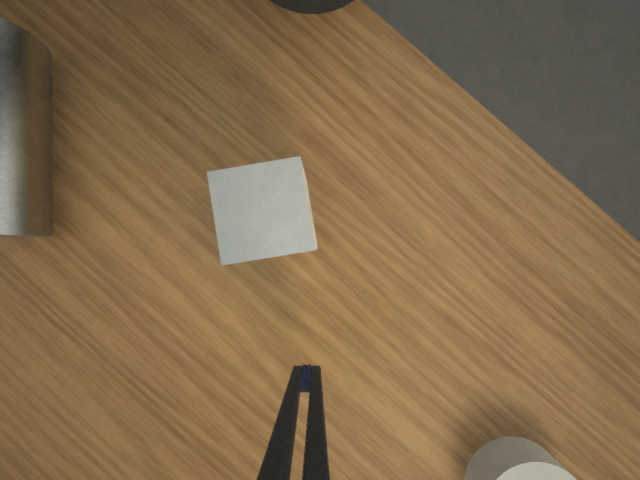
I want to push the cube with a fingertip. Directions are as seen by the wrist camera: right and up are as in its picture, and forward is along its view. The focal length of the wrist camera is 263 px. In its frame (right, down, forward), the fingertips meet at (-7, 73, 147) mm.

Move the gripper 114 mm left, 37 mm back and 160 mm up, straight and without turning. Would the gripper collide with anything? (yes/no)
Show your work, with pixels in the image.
Path of the gripper's tip: (307, 369) to (31, 32)
Height above the table: 17 mm to 58 mm
After 73 mm, a finger hits the cube at (229, 262).
Answer: yes

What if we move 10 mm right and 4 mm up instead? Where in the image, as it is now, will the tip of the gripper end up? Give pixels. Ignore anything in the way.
(325, 363)

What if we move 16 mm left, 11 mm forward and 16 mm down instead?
(282, 387)
